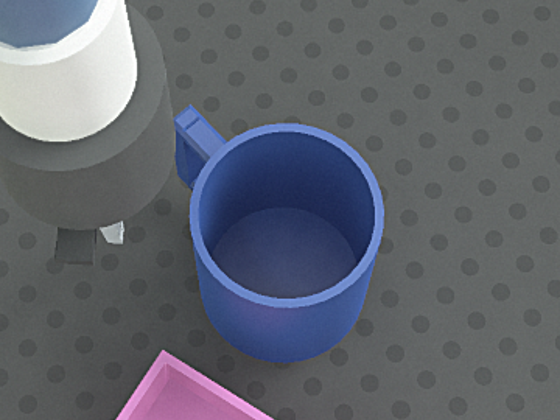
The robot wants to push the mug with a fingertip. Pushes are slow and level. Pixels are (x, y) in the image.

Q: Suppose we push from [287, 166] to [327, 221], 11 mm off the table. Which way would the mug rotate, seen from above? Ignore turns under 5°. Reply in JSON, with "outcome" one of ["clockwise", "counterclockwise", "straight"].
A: {"outcome": "clockwise"}
